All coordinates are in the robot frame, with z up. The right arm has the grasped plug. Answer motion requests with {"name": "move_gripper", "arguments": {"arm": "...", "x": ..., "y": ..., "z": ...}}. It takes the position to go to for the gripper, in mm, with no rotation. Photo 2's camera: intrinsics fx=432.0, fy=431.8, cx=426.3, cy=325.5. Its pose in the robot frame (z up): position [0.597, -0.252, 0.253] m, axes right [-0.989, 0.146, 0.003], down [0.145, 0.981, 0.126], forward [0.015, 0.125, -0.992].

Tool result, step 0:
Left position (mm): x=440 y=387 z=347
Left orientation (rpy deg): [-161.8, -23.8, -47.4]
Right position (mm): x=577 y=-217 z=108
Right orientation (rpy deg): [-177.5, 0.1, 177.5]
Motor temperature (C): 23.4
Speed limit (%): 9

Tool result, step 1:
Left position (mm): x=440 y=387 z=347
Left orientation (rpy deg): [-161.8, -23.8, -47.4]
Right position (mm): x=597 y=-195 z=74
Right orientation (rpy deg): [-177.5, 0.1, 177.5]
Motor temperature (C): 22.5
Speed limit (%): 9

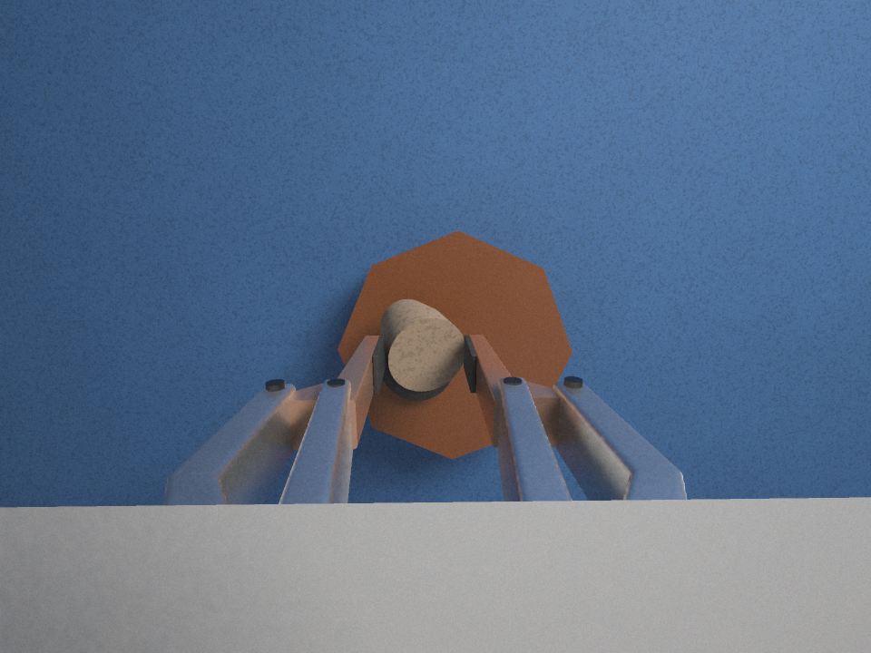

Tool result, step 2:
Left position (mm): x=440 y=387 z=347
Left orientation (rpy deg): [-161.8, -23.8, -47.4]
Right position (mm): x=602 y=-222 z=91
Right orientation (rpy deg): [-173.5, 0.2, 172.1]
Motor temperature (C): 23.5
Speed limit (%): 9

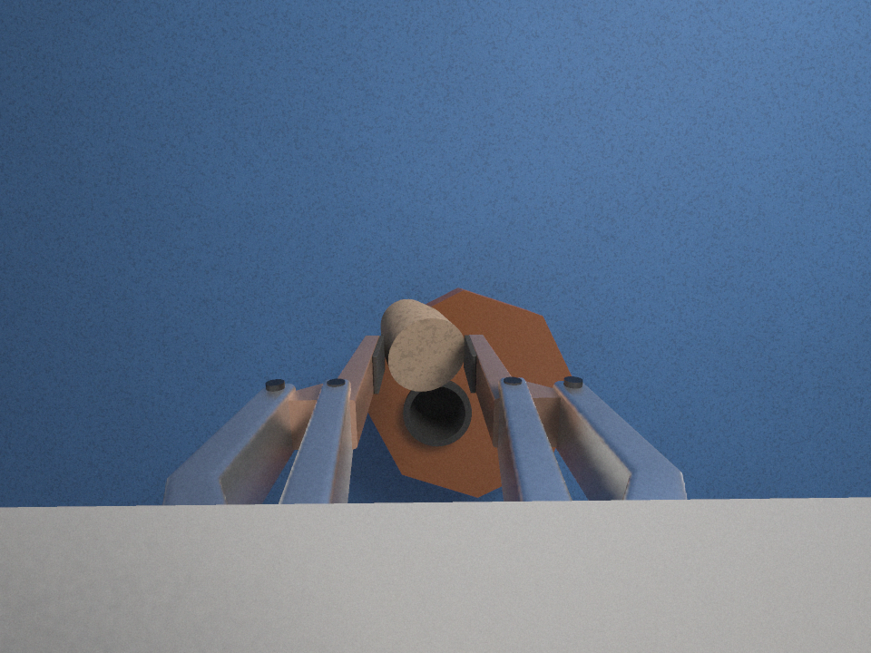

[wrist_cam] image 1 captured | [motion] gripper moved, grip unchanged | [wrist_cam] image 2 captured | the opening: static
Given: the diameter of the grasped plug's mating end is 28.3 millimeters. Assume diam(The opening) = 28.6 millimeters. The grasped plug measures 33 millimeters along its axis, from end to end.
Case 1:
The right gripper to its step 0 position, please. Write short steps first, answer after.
Now at x=602 y=-222 z=91
Move by x=-25 y=5 z=17
x: 602 - 25 = 577
y: -222 + 5 = -217
z: 91 + 17 = 108
=> {"name": "move_gripper", "arguments": {"arm": "right", "x": 577, "y": -217, "z": 108}}

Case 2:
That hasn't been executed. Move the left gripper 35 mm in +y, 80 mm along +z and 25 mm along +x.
{"name": "move_gripper", "arguments": {"arm": "left", "x": 465, "y": 422, "z": 427}}
